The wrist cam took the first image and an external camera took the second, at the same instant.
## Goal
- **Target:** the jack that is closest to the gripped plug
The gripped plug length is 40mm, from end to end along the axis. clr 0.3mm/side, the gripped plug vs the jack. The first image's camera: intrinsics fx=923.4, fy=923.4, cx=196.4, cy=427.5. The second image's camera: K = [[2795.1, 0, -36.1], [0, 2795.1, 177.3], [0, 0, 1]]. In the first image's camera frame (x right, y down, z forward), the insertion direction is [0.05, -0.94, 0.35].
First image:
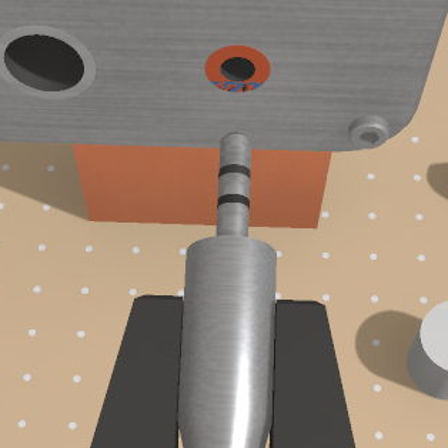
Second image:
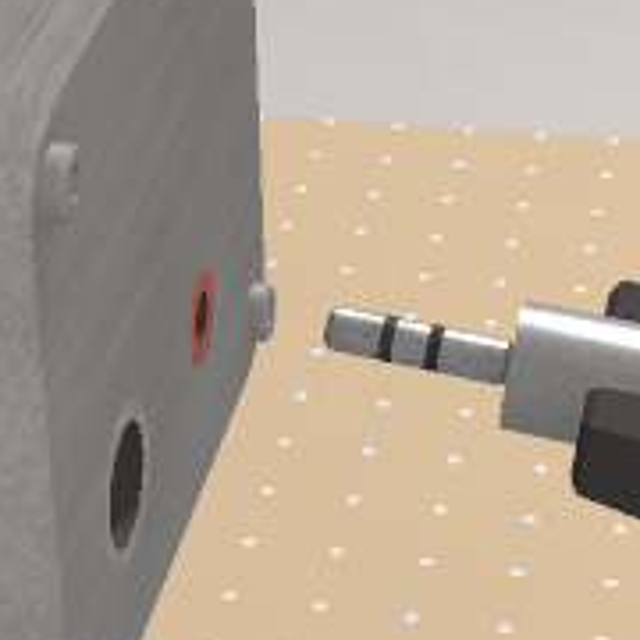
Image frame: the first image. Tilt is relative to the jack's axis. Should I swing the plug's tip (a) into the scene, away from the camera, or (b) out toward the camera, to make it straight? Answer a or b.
a

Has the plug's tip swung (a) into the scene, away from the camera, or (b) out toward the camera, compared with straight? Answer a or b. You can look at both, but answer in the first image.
b

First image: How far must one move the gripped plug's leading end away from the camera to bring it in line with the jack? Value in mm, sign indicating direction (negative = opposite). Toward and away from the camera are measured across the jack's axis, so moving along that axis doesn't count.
0.2

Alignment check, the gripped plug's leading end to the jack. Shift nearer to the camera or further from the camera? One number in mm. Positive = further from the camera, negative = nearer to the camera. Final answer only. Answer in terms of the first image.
0.2
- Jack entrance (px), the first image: (237, 69)
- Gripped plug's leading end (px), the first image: (236, 138)
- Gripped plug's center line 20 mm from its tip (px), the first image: (229, 307)
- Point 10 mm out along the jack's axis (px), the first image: (234, 140)
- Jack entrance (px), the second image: (201, 317)
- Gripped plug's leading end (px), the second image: (327, 326)
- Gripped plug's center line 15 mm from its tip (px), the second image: (525, 367)
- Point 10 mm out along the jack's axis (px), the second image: (330, 329)
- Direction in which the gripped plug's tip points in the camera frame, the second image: [-0.95, -0.19, 0.24]
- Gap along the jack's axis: 9.8 mm
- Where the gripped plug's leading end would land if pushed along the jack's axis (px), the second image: (201, 314)
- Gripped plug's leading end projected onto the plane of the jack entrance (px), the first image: (238, 68)

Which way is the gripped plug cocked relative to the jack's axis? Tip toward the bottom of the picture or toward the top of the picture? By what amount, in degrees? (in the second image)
6° up

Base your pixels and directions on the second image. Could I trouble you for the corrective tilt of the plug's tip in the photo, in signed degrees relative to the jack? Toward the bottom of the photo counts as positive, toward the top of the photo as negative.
+6°

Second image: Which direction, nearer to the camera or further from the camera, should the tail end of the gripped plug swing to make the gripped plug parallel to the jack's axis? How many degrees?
4° nearer
